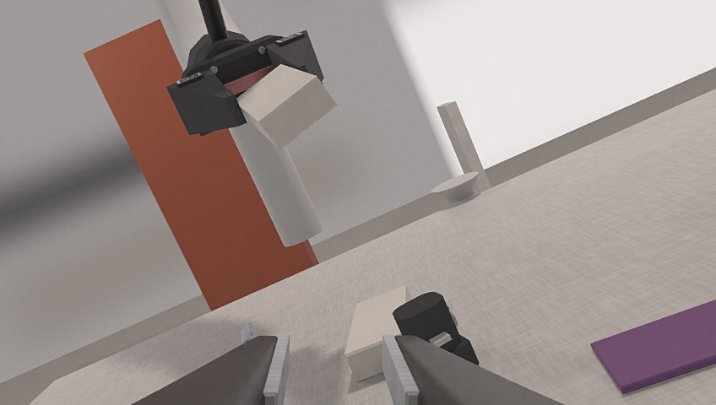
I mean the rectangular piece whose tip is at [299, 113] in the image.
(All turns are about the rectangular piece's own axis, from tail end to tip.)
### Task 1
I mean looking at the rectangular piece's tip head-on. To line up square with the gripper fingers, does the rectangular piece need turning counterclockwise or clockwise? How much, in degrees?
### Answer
Clockwise, 15°
